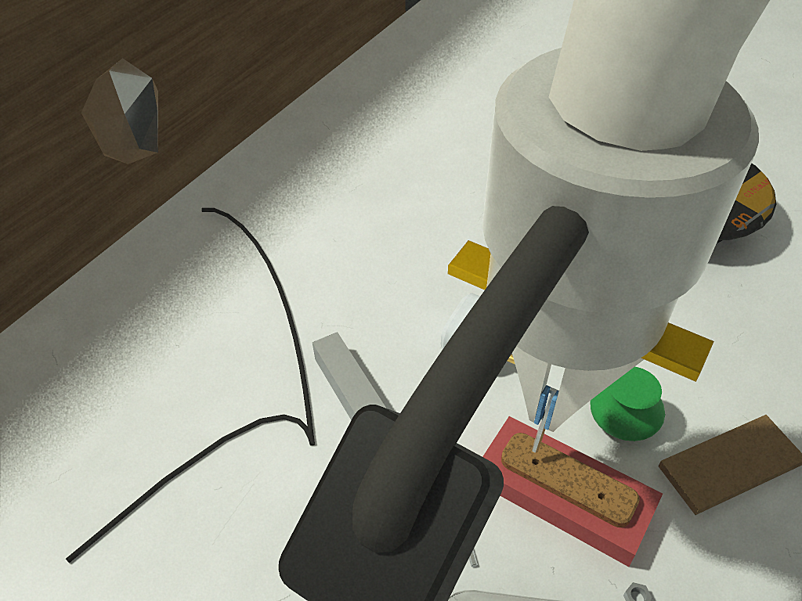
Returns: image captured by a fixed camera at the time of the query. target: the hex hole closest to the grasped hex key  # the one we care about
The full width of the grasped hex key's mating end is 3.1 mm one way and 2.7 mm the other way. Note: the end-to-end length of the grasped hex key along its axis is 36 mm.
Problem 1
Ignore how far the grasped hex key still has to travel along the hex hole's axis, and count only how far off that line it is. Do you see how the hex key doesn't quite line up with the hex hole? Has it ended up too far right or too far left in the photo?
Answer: It's ended up too far left.

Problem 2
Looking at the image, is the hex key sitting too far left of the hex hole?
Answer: Yes

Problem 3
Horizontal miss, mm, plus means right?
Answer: -2 mm

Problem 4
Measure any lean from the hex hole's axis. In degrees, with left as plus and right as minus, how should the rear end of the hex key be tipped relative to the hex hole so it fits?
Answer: +5°

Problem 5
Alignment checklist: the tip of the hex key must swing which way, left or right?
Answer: right

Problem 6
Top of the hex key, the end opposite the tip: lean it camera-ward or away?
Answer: Camera-ward

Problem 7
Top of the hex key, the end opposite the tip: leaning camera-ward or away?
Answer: Away
